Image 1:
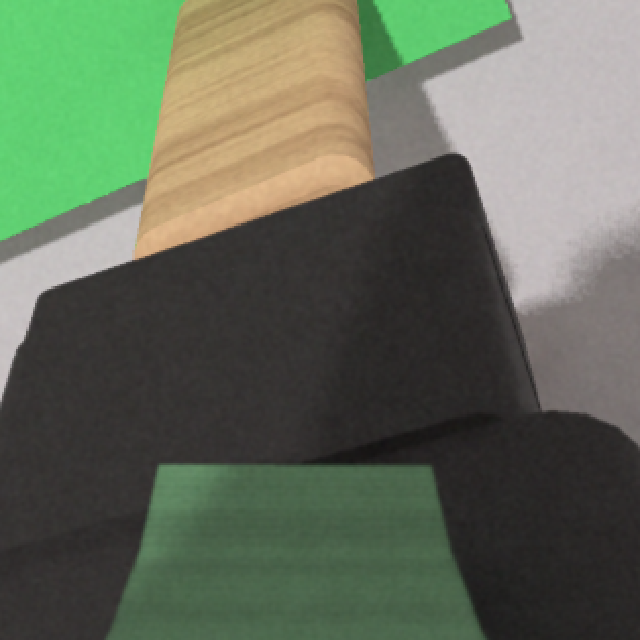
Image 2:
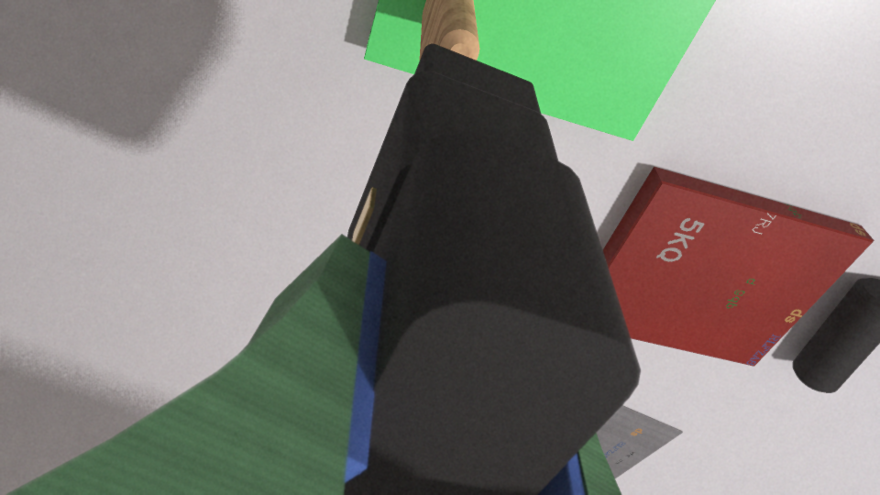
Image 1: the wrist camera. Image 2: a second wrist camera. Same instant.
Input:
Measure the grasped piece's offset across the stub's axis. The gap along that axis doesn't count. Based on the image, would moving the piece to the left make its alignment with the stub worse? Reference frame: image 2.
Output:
Yes
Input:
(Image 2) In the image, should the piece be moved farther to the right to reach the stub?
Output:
Yes
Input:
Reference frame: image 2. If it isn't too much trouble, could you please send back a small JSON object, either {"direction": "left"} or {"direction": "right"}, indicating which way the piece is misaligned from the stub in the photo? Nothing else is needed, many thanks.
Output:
{"direction": "left"}
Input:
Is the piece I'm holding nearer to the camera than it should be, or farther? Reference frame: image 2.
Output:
It's farther than it should be.
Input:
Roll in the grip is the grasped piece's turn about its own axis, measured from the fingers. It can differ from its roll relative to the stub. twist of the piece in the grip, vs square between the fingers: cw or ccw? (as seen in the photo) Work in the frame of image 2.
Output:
ccw
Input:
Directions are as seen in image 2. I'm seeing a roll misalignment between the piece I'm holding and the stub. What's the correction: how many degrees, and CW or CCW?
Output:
4° CCW
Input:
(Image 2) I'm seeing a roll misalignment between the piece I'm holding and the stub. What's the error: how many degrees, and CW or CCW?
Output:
4° CW
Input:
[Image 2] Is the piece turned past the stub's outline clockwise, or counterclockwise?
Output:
clockwise
